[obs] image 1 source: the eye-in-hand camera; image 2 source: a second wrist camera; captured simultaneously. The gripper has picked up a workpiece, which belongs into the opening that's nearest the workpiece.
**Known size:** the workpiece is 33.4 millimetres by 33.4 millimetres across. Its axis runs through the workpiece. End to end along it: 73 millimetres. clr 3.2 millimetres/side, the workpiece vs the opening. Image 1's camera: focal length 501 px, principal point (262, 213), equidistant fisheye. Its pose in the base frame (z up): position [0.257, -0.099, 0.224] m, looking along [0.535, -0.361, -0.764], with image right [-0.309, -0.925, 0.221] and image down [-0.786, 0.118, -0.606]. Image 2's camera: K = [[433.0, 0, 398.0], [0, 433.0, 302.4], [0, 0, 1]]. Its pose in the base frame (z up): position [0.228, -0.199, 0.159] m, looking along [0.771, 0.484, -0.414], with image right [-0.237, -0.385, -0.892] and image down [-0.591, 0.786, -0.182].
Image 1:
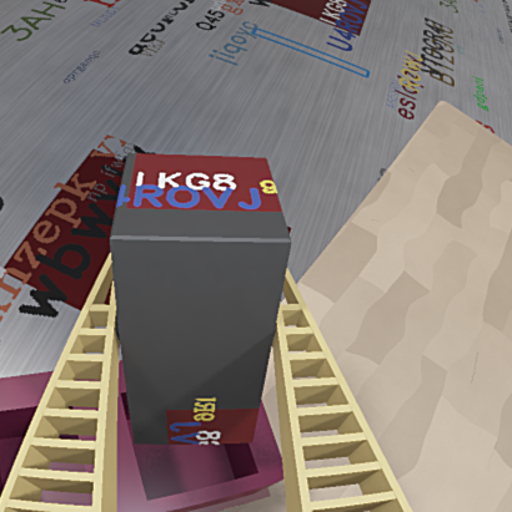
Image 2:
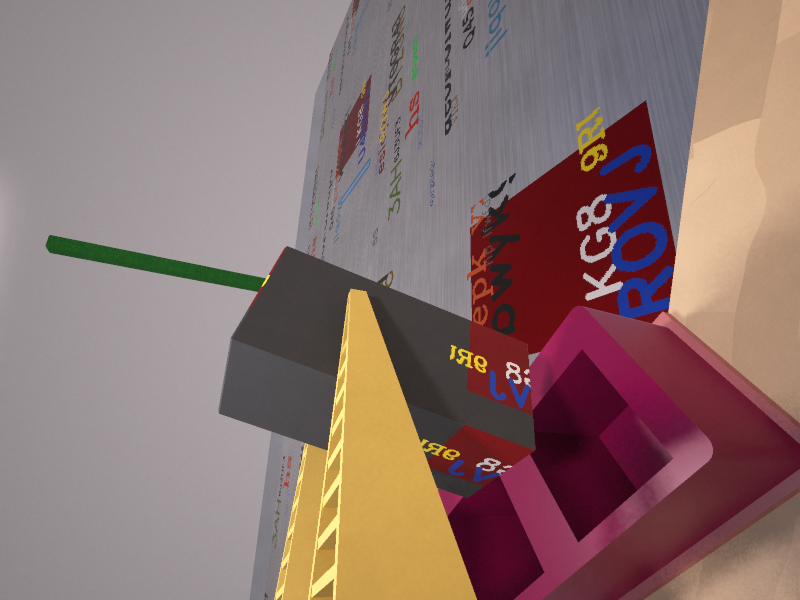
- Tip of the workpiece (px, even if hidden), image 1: (191, 398)
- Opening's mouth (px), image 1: (188, 434)
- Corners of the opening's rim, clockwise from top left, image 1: (120, 393), (225, 372), (258, 473), (147, 500)
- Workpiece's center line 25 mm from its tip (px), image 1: (192, 345)
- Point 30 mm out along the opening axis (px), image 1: (197, 413)
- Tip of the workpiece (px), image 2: (498, 421)
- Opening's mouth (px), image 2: (580, 441)
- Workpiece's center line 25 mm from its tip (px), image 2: (419, 391)
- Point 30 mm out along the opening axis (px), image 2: (501, 436)
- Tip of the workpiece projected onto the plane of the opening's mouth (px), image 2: (570, 427)
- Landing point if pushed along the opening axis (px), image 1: (183, 420)
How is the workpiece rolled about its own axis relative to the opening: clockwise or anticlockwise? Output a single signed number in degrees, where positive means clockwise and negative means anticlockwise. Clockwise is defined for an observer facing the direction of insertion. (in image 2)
14
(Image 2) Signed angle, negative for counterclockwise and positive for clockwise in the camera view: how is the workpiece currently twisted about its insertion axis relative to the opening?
14°
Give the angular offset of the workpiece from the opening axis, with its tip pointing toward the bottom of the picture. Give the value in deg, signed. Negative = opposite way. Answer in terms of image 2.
14
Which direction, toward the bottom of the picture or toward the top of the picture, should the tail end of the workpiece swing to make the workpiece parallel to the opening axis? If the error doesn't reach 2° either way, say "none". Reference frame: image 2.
Down
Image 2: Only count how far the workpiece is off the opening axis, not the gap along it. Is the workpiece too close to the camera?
No.
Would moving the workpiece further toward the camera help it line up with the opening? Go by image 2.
Yes
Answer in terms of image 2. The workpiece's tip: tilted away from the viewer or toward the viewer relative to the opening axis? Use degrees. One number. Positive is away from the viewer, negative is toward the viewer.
-13
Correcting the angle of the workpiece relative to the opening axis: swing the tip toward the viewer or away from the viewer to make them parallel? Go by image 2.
Away
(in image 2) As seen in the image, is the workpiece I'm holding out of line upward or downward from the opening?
upward
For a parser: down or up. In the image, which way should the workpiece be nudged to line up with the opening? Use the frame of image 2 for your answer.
down
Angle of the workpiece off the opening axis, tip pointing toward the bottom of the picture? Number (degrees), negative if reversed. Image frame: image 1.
18
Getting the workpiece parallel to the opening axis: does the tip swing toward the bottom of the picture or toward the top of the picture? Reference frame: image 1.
Up
